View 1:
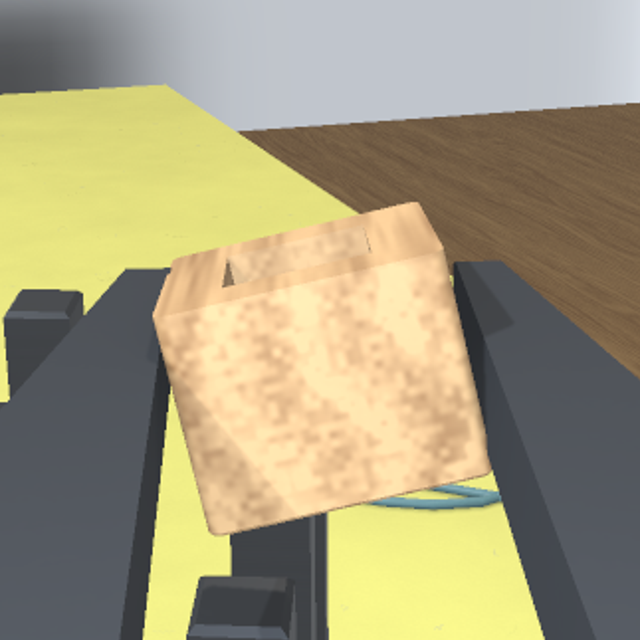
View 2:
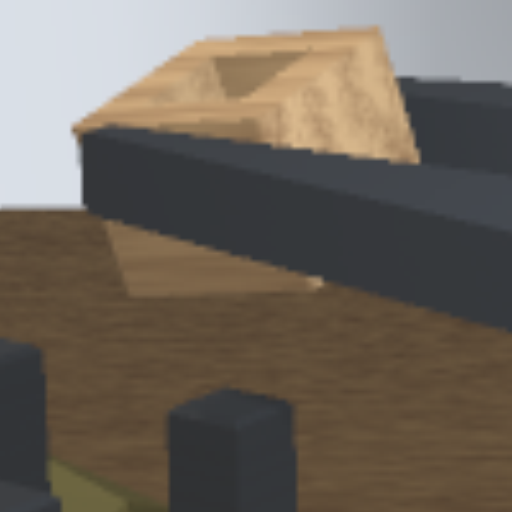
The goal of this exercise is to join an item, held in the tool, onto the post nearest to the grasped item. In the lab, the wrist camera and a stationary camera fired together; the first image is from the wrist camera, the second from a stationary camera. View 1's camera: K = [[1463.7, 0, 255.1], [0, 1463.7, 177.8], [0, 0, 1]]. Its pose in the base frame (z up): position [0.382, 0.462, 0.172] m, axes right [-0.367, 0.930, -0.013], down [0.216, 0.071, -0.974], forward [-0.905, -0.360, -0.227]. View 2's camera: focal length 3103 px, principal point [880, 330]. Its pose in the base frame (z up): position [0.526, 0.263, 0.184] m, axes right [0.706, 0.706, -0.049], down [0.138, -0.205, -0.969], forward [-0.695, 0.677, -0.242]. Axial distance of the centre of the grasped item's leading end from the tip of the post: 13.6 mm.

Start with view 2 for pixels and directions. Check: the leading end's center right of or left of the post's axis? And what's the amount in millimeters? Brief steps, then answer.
Leading end at [281, 244], post at [230, 402]
Gap along the axis ≈ 13.6 mm
Pushed straight on, it lands at [285, 378]
Its miss has a component of 55.1 px right
Scale that way ≈ 10.55 px/mm
Offset = 55.1 / 10.55 = 5.2 mm
Final answer: 5.2 mm right

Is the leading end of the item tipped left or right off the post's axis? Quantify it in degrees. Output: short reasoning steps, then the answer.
Leading end at [281, 244]
10 mm back along its center line: [251, 150]
If it were straight, that would be at [279, 143]
The difference has a component of 28.1 px left
At about 10.66 px/mm, that's 28.1 / 10.66 = 2.6 mm
Its back end leans asin(2.6 / 10) = 15° that way, so its leading end points right
Final answer: 15° right

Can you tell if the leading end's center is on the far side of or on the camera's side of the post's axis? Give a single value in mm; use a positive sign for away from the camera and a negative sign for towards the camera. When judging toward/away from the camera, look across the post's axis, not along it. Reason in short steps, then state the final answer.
View 2: leading end at [281, 244], post at [230, 402]
View 1: leading end at [345, 458], post at [242, 600]
Let g be the gap along the axis, d the offset away from view 2's camera, and s the offset to the right in view 2
s ≈ 5.2 mm
In view 2 it looks 15.1 mm out along the axis: 0.95 g + 0.31 d = 15.1
In view 1 it looks 8.8 mm across the axis (right is positive): 0.83 d + 0.55 s = 8.8
Solving: g = 13.6 mm, d = 7.2 mm
Final answer: 7.2

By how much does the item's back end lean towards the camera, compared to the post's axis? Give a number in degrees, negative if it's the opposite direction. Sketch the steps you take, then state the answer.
If it were straight, the item would be seen about 75° from end-on
It's seen about 71° from end-on
Its back end leans 75 - 71 = 4° towards the camera, so its leading end points away from the camera
Final answer: 4

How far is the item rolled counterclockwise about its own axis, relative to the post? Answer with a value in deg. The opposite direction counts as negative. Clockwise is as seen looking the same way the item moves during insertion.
5

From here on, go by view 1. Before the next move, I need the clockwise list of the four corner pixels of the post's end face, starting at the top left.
[205, 575], [286, 577], [280, 627], [195, 624]

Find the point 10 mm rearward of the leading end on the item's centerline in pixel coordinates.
[317, 343]

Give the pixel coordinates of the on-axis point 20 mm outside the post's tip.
[236, 388]

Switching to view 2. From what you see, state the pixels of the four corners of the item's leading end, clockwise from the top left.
[125, 298], [250, 201], [434, 192], [316, 292]

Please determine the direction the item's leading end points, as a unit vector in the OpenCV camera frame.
[0.21, 0.89, 0.40]

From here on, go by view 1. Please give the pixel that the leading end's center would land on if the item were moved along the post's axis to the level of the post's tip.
[346, 600]
